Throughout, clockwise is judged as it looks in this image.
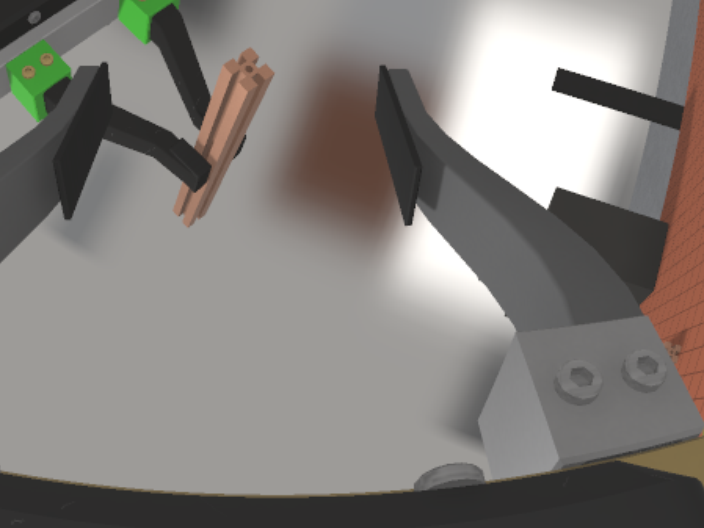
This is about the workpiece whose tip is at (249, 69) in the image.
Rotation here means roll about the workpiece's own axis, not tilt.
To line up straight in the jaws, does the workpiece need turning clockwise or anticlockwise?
Anticlockwise

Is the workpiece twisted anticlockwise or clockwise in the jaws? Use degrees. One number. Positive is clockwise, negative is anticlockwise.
4
